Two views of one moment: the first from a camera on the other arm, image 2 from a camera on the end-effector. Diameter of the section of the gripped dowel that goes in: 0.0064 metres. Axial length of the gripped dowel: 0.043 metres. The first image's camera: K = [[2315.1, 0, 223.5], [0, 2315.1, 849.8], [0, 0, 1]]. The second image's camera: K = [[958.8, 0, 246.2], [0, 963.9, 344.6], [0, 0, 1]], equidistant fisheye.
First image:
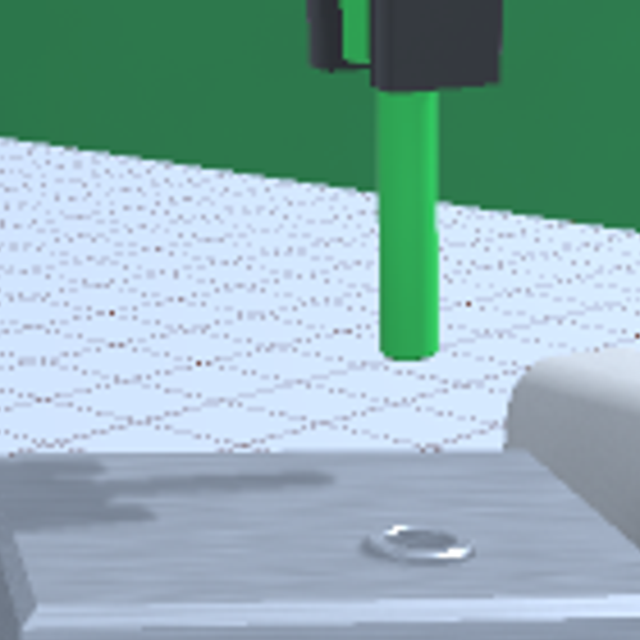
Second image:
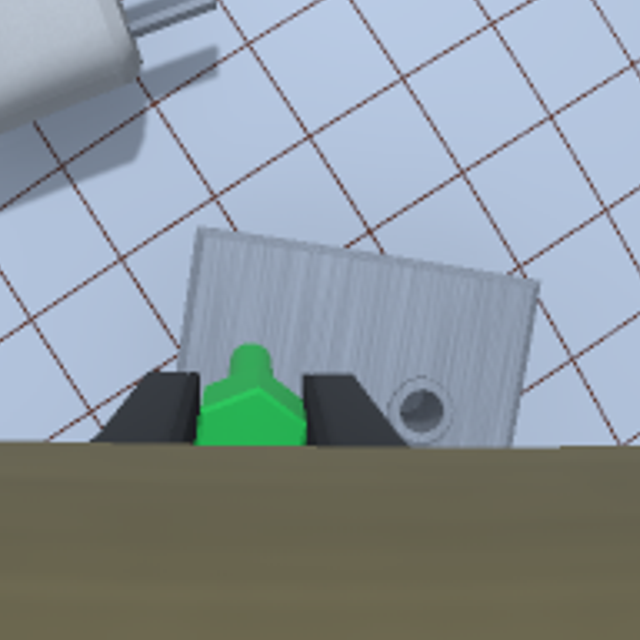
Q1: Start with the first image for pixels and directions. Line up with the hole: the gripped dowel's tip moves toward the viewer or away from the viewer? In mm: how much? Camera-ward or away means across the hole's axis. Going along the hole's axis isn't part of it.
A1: Toward, 29.8 mm
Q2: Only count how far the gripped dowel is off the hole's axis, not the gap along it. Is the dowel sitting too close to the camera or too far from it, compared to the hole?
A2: Too far
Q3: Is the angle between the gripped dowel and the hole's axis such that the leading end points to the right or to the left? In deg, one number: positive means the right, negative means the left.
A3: +4
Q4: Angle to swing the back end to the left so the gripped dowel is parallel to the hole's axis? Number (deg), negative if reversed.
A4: -4
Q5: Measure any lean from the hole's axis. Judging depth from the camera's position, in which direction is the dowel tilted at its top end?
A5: Toward the camera's position
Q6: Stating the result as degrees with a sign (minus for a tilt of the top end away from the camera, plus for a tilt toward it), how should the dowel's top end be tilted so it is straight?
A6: -3°
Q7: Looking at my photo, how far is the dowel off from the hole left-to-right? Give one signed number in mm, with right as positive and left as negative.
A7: -2.4 mm
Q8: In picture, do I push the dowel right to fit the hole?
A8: Yes
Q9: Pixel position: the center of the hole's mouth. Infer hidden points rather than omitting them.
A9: [419, 538]
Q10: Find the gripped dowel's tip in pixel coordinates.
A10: [409, 355]
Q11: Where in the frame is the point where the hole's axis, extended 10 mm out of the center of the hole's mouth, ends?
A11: [426, 439]
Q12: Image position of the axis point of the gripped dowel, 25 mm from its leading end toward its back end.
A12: [407, 119]
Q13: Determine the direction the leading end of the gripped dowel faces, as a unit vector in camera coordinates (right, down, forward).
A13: [0.04, 0.90, 0.44]
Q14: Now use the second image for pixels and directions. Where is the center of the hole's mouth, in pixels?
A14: [422, 412]
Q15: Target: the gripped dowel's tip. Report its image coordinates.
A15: [250, 363]
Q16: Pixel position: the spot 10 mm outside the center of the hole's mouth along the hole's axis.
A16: [432, 423]
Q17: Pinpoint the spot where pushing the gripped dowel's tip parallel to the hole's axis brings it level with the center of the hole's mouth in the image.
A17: [251, 353]
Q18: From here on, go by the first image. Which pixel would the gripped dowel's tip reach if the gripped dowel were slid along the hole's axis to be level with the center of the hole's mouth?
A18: [401, 462]
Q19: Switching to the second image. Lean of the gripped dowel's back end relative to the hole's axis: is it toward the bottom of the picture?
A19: Yes
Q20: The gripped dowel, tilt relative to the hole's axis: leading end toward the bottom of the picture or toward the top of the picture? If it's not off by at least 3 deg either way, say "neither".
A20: Up
